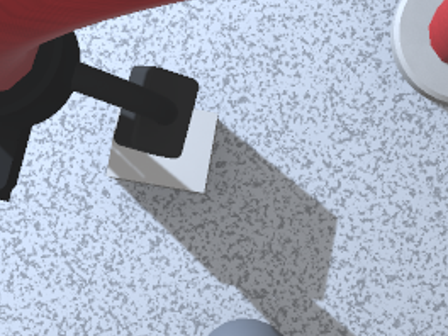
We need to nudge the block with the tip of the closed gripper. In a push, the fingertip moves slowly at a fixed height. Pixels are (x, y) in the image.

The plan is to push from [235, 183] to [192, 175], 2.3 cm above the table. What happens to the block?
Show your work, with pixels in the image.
In the image, it goes mostly left.
The center of mass is at [164, 147].
The push's line passes below the center of mass.
Pushing left, below the center of mass, turns it clockwise.
Answer: It slides, and turns clockwise by about 10° (seen from above).
